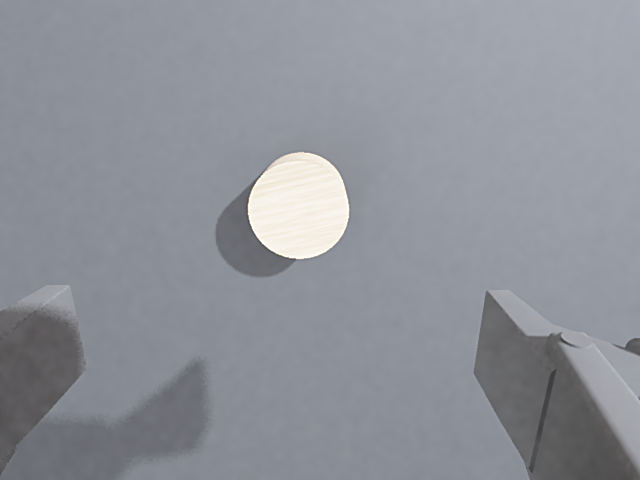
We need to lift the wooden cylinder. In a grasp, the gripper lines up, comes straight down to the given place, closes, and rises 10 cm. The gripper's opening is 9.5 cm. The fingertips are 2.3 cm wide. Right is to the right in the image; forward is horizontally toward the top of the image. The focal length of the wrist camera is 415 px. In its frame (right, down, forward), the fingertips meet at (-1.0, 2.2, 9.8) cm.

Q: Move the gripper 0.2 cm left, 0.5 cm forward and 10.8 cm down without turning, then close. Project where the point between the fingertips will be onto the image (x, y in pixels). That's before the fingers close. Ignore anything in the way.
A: (297, 201)

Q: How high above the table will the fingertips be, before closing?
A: 3.8 cm

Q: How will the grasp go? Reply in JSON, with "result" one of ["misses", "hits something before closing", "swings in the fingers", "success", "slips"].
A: {"result": "misses"}

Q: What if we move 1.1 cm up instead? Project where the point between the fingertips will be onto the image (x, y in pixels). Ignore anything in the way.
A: (273, 359)

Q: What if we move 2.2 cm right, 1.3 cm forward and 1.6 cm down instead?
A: (367, 255)
